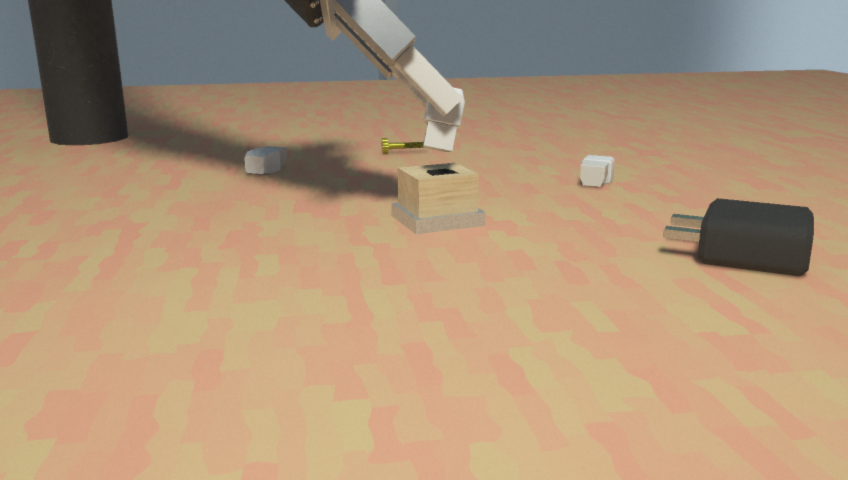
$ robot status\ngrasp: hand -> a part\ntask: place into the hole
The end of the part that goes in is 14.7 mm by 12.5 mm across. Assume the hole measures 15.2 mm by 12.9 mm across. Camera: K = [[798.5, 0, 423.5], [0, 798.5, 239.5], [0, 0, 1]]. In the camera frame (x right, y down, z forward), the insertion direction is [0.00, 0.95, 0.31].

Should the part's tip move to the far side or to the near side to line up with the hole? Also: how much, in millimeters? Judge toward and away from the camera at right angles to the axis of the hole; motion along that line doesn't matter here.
Hard to tell from this view: probably between 7 mm to the near side and 4 mm to the far side. A closer look or another angle would help.
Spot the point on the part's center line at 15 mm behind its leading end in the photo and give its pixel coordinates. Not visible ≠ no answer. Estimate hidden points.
(442, 120)
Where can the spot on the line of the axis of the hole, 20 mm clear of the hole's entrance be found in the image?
(441, 133)
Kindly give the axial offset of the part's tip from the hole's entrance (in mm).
11 mm
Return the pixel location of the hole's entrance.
(441, 171)
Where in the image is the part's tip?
(436, 149)
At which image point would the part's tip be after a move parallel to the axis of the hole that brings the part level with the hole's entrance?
(436, 170)
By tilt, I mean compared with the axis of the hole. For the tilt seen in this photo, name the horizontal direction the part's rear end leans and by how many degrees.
Right, 11°
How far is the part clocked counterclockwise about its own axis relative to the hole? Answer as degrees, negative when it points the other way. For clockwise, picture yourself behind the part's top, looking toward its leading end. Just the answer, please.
-19
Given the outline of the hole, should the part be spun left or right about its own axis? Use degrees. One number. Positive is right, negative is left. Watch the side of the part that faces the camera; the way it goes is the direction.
19
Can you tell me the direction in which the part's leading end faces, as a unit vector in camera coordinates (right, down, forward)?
[-0.19, 0.98, 0.03]
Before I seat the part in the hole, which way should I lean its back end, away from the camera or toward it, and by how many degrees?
Toward the camera, by 16 degrees.
